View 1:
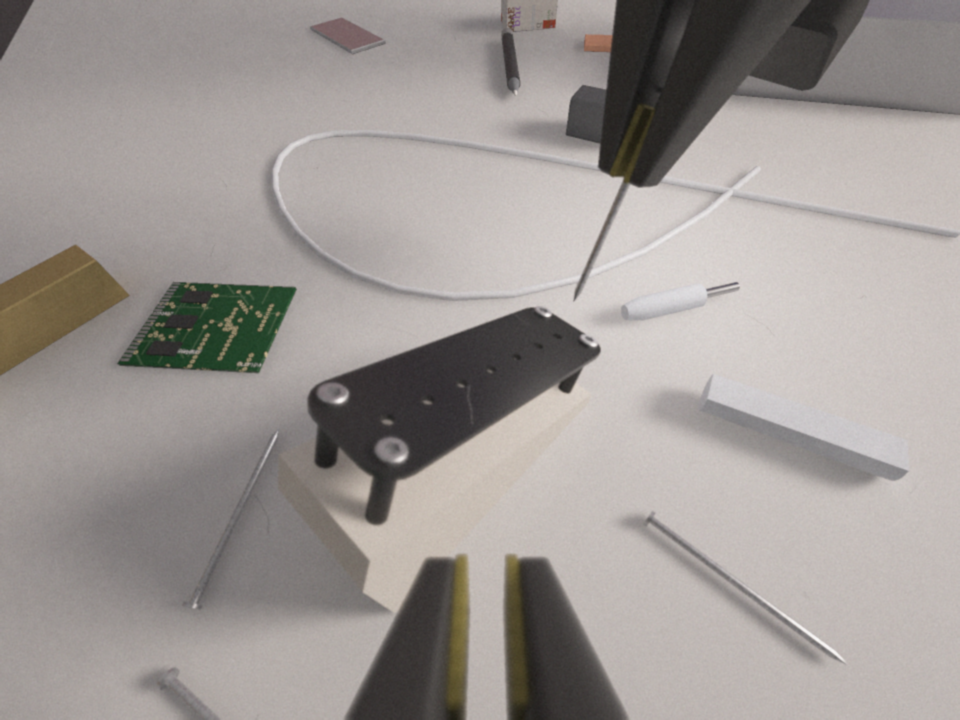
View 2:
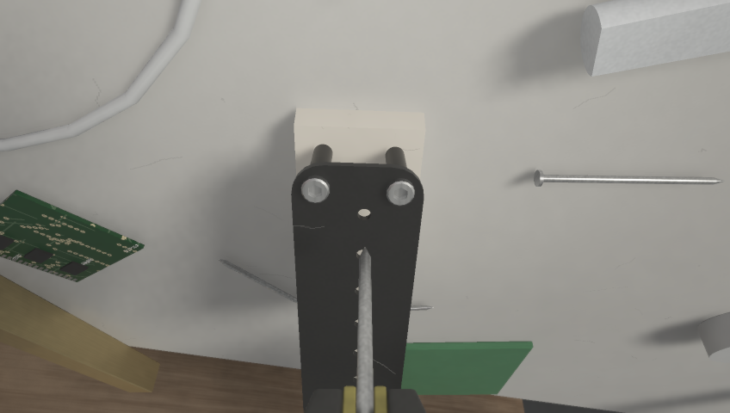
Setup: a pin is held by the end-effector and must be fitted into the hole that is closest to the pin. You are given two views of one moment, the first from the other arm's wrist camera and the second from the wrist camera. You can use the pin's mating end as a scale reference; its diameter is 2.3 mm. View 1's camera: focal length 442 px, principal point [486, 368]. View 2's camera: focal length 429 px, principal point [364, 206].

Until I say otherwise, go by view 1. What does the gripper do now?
It's lined up and straight, so slide it straight in.
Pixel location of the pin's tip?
[573, 301]
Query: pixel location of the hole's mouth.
[557, 336]
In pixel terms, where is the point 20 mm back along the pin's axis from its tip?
[601, 238]
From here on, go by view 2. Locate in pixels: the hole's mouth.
[364, 214]
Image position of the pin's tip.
[365, 247]
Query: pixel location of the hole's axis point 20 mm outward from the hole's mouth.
[364, 269]
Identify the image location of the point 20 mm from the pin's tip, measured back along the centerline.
[365, 320]
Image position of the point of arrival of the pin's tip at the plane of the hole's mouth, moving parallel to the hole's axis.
[365, 214]
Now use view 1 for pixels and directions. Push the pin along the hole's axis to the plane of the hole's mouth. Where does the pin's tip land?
[557, 336]
